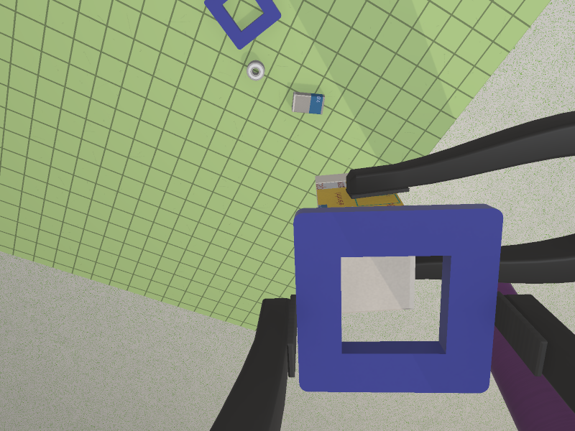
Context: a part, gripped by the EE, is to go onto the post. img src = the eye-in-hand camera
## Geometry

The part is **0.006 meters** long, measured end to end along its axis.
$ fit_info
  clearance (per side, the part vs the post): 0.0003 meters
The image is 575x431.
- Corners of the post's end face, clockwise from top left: (332, 250), (410, 244), (409, 308), (337, 312)
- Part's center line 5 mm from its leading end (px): (393, 304)
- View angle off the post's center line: 34°
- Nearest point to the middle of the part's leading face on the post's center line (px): (379, 302)
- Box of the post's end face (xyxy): [332, 244, 410, 312]
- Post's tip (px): (372, 279)
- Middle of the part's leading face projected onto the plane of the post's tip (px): (382, 273)
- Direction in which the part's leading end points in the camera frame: [0.06, -0.22, 0.97]

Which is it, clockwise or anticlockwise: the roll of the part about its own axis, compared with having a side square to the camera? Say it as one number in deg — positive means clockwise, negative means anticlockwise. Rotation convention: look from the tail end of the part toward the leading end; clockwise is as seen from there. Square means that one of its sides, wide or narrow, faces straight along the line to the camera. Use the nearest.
23

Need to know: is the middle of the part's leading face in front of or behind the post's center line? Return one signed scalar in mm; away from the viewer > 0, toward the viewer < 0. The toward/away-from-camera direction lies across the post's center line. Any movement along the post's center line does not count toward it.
-1

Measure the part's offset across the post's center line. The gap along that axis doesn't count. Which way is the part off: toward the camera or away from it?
Toward the camera, 1 mm.

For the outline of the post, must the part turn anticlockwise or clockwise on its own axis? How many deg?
3° anticlockwise

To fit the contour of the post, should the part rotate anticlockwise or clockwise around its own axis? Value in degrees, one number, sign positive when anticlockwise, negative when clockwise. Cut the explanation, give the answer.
3
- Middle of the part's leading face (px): (389, 296)

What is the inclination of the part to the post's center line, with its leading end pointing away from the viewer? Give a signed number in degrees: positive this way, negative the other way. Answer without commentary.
10

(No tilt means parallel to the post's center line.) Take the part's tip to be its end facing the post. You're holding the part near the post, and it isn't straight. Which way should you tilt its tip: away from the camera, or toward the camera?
toward
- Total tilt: 11°
